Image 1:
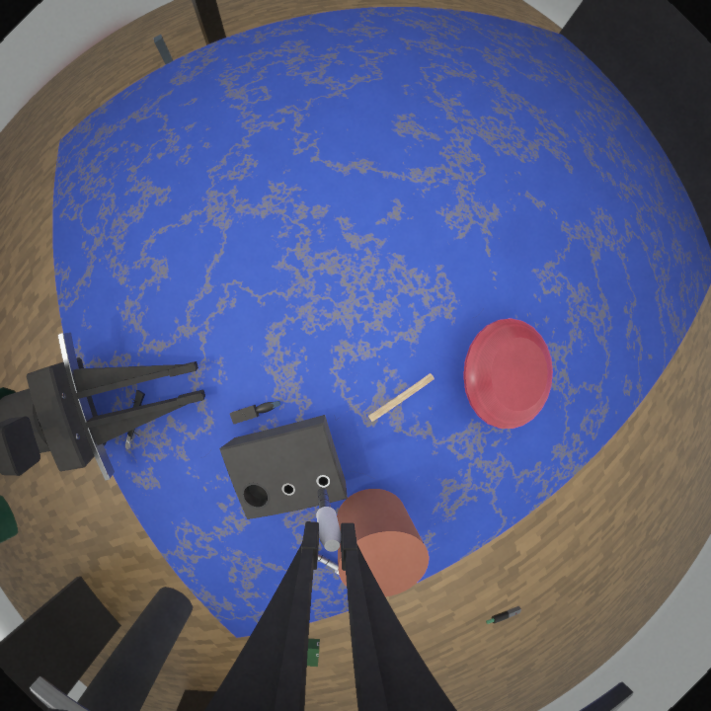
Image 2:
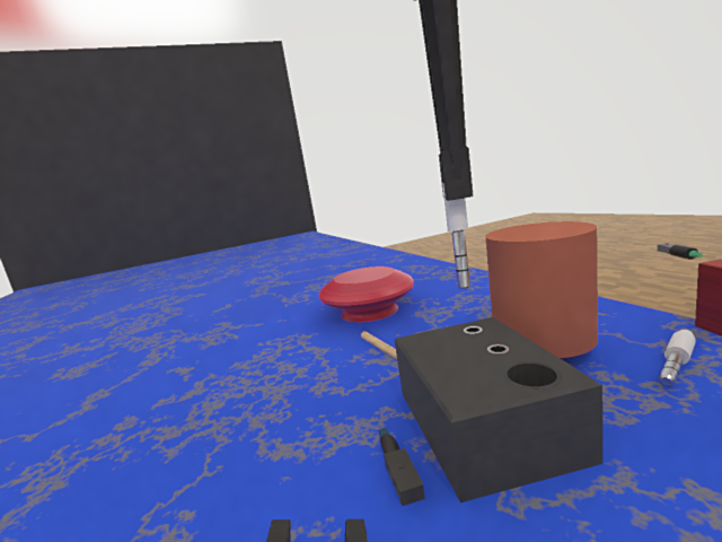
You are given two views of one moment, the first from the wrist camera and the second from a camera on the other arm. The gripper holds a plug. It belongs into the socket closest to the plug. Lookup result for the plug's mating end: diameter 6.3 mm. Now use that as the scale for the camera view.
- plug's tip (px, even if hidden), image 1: (322, 492)
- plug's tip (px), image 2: (464, 287)
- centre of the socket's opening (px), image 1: (323, 481)
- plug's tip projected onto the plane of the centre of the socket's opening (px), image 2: (468, 330)
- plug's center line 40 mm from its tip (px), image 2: (455, 209)
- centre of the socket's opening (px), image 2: (472, 329)
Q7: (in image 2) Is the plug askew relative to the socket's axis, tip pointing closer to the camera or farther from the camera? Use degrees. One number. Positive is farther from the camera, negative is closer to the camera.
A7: -6
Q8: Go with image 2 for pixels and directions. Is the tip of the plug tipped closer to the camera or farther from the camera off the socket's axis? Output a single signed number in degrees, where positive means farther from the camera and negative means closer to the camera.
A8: -6
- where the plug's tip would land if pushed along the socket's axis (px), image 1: (323, 478)
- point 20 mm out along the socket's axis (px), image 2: (469, 294)
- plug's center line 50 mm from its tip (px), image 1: (329, 534)
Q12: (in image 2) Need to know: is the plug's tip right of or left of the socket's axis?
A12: left
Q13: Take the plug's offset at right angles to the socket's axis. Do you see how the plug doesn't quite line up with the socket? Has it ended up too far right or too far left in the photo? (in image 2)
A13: It's ended up too far left.
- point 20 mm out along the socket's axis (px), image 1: (322, 492)
